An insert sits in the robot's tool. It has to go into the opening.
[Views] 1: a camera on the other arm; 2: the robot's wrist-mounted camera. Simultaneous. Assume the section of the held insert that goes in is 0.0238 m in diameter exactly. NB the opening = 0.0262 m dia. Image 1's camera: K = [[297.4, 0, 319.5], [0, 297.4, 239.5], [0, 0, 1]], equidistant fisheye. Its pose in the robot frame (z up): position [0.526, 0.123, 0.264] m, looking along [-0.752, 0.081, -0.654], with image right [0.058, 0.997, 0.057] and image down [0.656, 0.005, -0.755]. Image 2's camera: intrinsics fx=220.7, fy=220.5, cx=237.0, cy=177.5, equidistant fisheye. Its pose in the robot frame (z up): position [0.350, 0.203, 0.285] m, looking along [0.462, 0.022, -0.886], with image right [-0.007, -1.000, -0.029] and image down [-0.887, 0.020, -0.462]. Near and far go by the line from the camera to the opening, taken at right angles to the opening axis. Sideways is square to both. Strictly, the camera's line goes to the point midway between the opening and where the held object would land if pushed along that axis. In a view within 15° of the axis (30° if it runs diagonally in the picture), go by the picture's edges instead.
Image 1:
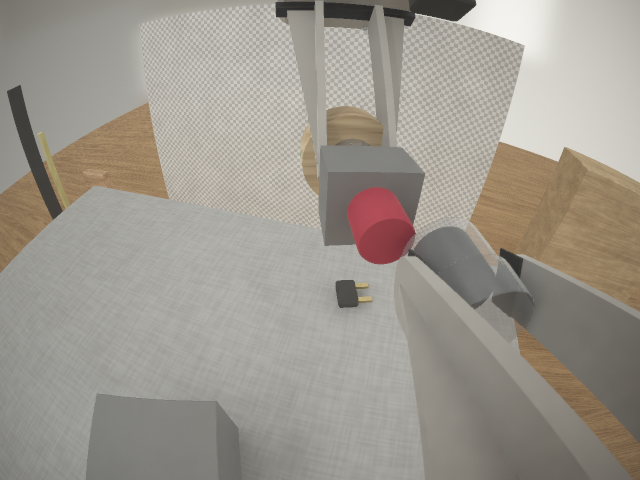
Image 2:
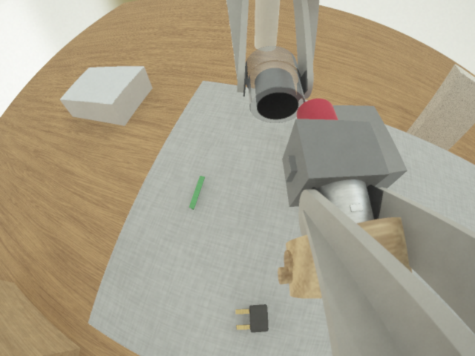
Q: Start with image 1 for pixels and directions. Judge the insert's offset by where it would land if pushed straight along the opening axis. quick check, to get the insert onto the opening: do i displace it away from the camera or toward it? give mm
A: away from the camera, 14.5 mm

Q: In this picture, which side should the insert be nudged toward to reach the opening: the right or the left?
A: It should be nudged toward the right.

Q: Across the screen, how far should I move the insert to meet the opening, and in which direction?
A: 17.3 mm to the right

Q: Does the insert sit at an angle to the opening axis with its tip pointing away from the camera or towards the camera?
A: away

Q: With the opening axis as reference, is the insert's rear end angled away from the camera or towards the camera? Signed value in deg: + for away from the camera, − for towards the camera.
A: -3

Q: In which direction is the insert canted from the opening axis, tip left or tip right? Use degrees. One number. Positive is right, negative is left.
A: 1
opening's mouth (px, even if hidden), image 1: (441, 253)
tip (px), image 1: (387, 242)
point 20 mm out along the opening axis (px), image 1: (425, 225)
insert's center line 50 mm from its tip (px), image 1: (360, 182)
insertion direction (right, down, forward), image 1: [0.06, 0.59, -0.80]
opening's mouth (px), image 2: (277, 106)
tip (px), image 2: (314, 111)
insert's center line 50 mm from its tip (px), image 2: (335, 186)
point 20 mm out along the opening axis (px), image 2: (281, 133)
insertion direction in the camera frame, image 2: [-0.01, -0.92, 0.39]
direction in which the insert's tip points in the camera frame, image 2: [-0.05, -0.91, 0.42]
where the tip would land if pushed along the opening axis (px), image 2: (313, 105)
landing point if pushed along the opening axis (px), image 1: (390, 249)

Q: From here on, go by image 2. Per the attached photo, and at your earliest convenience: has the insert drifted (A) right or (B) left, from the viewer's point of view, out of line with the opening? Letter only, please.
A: A

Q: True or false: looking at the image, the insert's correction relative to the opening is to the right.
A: False

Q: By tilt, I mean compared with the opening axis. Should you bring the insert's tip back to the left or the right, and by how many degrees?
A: The right, 3°
